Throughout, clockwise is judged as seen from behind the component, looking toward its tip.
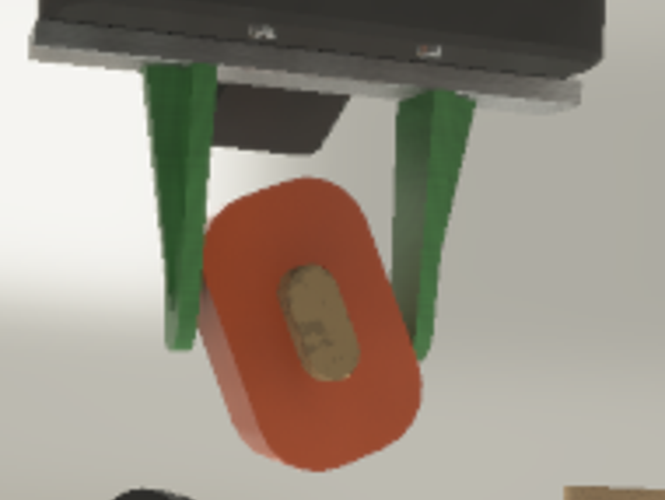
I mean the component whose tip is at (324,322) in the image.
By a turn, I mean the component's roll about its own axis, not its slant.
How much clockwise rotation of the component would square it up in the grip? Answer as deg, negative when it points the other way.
-23
